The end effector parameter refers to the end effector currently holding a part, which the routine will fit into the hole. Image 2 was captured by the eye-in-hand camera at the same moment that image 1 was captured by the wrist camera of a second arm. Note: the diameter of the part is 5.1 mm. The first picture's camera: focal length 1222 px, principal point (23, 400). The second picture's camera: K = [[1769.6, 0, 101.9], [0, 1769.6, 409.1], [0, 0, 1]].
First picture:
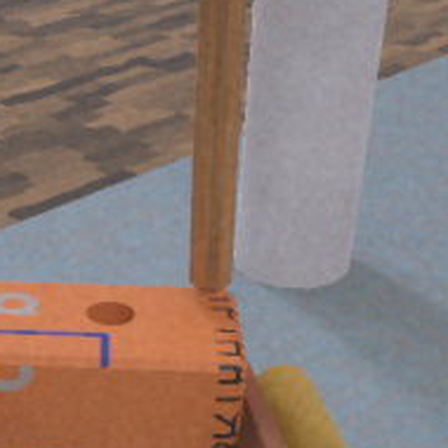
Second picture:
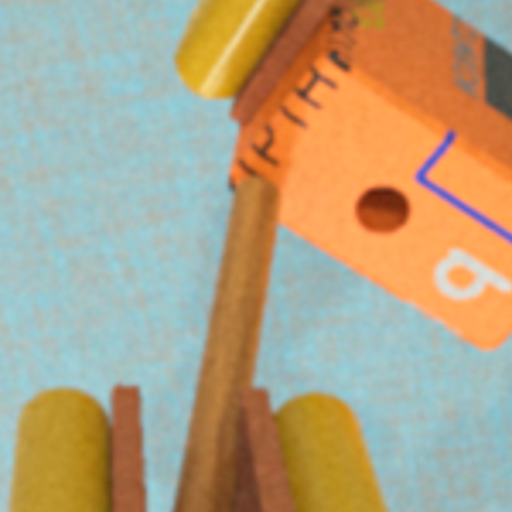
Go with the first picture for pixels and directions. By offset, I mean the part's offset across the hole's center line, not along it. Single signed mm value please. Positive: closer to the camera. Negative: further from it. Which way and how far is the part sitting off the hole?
-6.3
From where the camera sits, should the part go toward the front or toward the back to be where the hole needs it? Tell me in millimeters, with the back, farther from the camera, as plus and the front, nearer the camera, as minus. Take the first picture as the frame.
-6.3 mm
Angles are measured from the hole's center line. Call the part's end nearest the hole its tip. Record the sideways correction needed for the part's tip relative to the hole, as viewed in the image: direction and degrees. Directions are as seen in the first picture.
Left, 3°
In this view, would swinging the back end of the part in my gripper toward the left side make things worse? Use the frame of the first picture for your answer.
Yes
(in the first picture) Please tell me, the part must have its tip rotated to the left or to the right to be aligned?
To the left.
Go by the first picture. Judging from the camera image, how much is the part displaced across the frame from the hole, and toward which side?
11.5 mm toward the right
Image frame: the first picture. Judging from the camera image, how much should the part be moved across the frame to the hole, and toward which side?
11.5 mm toward the left
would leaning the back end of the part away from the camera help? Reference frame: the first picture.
no
